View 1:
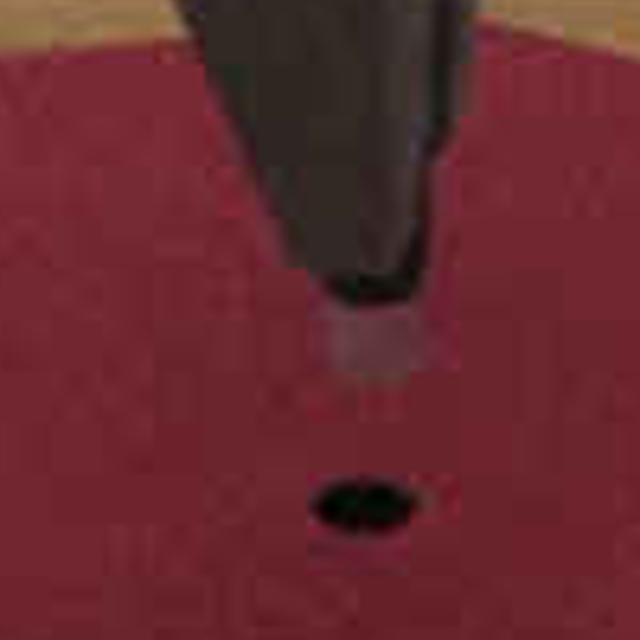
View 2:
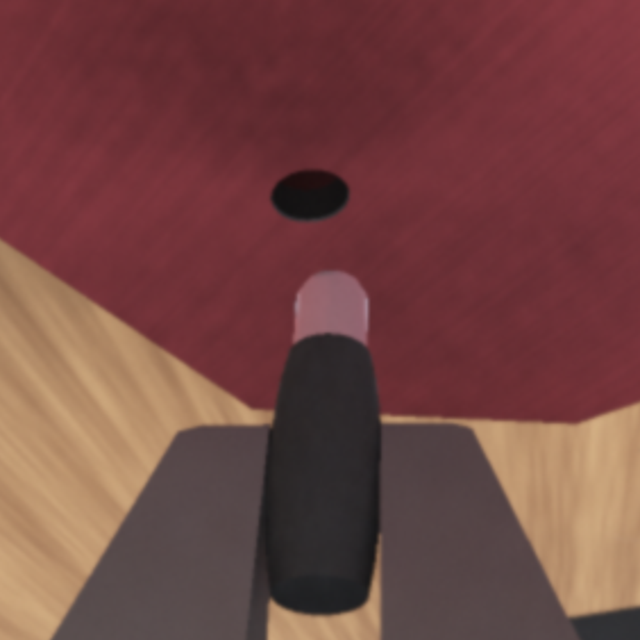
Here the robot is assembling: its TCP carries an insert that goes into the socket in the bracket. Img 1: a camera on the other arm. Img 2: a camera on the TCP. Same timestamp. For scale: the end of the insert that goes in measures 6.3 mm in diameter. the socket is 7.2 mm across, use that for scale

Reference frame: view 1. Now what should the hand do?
Tilt the insert's back end 5.0° to the right and 5.2° away from the viewer, pivoting on its leading end. Shift the insert 1.1 mm to the left and 1.0 mm toward the viewer. Then push it straight in.
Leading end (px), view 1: x=382, y=371
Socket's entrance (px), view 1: x=364, y=505
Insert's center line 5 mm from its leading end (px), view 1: x=376, y=312
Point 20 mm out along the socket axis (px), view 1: x=367, y=257
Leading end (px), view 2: x=332, y=288
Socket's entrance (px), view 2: x=310, y=196
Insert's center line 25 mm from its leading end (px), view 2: x=321, y=549
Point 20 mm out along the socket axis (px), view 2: x=326, y=375
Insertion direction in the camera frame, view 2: [-0.11, -0.78, 0.61]
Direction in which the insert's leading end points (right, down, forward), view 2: [0.00, -0.75, 0.66]
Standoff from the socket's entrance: 10.5 mm
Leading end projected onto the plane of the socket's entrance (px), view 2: x=324, y=201
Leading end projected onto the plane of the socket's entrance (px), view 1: x=380, y=498
